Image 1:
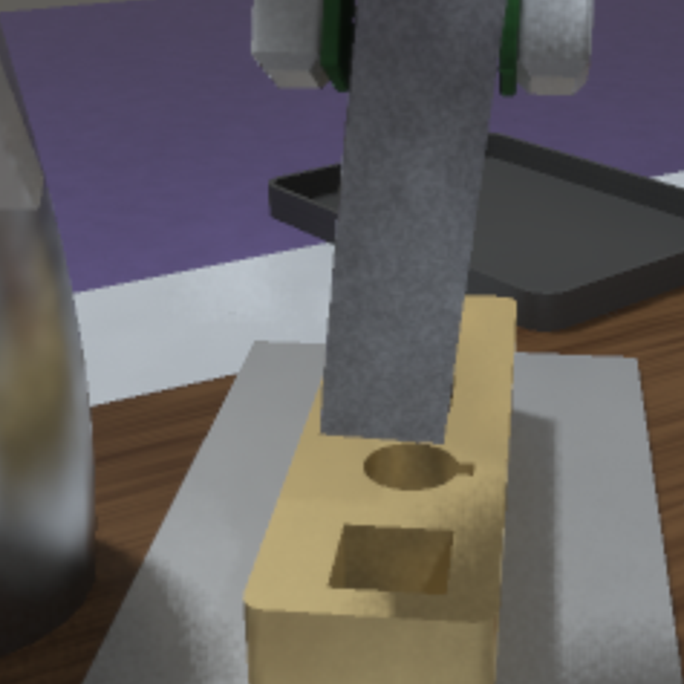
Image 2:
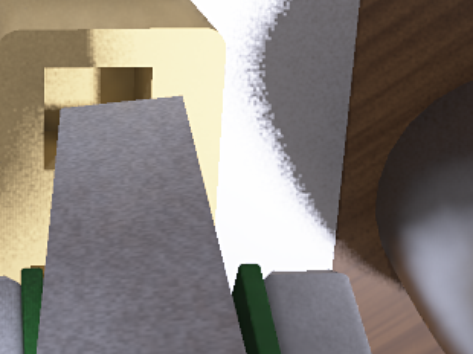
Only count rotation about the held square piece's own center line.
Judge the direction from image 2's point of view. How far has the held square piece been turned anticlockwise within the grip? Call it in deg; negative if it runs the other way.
+8
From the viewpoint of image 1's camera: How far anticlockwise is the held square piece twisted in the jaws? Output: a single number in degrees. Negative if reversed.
+8
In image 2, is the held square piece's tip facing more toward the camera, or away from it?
Away
